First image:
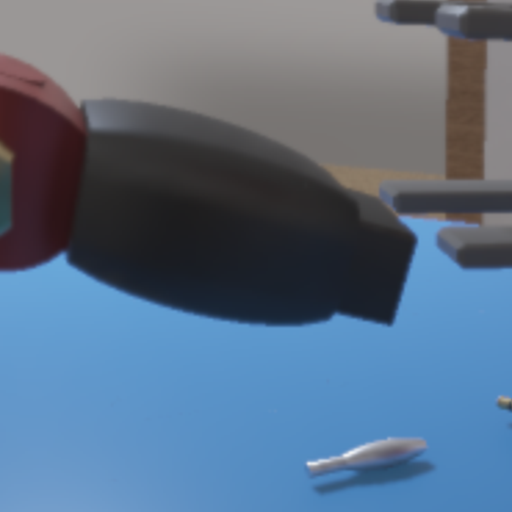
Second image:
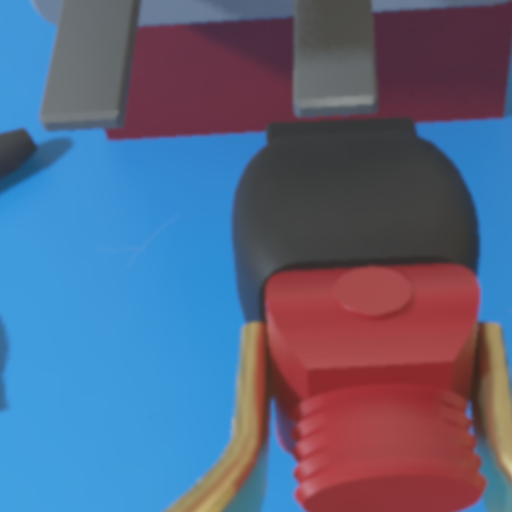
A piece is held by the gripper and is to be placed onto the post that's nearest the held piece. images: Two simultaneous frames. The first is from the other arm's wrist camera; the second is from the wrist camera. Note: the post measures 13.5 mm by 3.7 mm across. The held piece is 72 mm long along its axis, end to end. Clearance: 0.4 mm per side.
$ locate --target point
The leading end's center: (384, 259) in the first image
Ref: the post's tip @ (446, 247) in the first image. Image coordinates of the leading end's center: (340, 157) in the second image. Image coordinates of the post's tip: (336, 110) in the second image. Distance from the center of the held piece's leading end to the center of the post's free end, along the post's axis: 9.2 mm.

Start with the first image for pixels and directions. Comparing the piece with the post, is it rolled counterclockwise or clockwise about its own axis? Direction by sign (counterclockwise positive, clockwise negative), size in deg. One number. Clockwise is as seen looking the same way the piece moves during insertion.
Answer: -3
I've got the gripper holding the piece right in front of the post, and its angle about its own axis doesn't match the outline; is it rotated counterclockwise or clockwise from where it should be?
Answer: It's rotated 3° clockwise from where it should be.
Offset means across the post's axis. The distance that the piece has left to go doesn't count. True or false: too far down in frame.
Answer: True
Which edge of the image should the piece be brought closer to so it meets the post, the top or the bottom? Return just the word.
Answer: top
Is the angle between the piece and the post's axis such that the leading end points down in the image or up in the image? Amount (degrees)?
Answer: Down, 15 degrees
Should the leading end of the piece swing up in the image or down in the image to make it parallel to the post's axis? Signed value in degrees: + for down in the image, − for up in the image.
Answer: -15
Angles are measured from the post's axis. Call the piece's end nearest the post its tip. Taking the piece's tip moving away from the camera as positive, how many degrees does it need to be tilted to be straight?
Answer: -8°
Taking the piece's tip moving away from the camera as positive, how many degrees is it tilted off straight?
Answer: 8°
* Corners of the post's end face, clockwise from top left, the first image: (436, 232), (457, 249), (457, 264), (436, 246)
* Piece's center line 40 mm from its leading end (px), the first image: (81, 180)
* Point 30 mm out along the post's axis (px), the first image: (231, 253)
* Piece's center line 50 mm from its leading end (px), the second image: (371, 362)
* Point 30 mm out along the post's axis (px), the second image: (340, 255)
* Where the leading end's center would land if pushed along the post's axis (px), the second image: (339, 116)
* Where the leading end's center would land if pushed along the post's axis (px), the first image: (447, 257)
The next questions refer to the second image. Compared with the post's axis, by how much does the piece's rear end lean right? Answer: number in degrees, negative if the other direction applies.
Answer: 3
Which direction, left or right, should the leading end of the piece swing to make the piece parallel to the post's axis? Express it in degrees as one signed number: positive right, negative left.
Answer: 3
